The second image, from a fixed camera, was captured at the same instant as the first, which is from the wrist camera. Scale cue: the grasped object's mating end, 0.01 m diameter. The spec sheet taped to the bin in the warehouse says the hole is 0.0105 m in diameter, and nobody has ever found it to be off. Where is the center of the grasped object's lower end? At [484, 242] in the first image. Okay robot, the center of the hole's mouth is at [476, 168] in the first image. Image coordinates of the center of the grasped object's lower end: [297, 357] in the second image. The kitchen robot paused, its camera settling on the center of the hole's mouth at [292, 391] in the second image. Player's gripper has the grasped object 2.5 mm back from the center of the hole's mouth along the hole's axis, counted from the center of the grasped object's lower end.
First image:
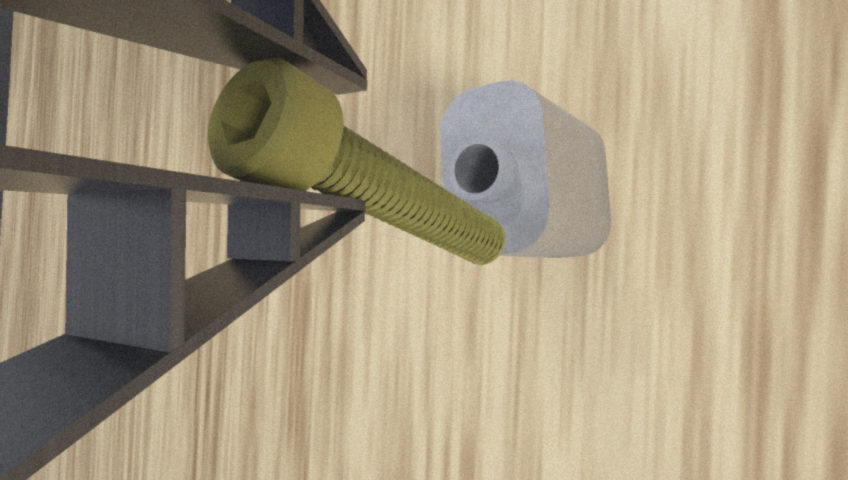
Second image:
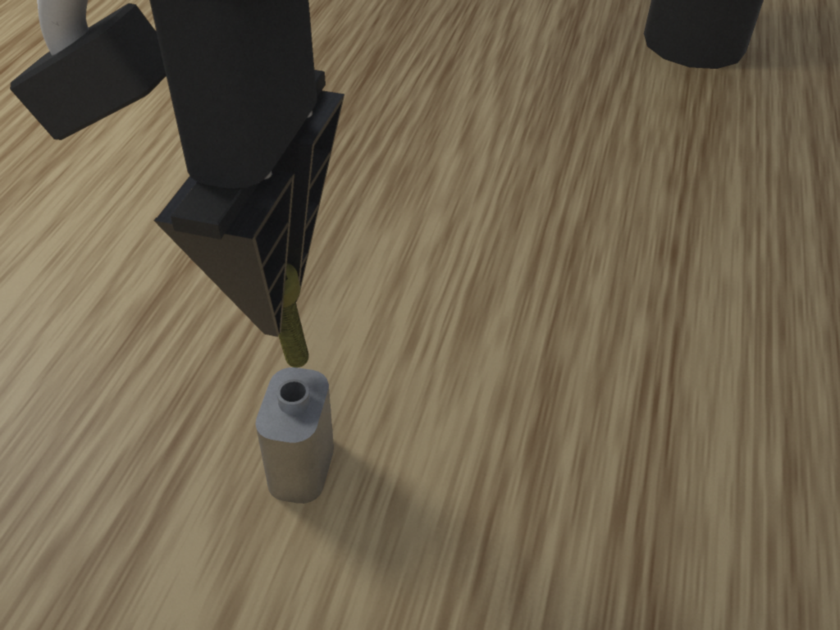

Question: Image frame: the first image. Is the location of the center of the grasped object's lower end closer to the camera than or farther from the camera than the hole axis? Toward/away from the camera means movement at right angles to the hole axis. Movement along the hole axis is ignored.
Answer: Closer
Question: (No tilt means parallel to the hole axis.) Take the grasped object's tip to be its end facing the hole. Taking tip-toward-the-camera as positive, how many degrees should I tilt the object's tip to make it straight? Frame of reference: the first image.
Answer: -4 degrees
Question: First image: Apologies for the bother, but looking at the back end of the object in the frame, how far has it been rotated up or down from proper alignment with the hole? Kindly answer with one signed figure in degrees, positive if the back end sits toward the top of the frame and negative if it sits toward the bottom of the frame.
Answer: +12°
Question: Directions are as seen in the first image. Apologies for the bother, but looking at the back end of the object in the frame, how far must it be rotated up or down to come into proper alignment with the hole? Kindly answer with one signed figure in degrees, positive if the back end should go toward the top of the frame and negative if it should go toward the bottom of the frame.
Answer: -12°
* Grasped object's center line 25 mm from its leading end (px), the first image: [415, 204]
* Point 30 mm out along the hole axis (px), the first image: [392, 143]
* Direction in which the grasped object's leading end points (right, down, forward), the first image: [0.55, 0.25, 0.80]
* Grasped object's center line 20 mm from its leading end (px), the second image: [291, 334]
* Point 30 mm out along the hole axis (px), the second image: [286, 343]
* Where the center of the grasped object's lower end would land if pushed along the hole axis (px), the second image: [297, 361]
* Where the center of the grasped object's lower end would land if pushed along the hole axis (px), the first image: [490, 242]
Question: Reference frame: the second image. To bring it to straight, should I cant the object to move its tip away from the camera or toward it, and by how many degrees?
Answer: Tip toward the camera, 12°
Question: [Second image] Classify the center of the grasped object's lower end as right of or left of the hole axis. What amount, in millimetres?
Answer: 3.5 mm right
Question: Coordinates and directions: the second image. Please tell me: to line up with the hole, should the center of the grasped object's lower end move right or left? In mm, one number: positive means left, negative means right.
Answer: 3.5
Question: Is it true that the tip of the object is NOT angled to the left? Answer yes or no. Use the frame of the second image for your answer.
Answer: yes
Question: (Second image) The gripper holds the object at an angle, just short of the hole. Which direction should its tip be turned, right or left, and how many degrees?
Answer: Left, 4 degrees
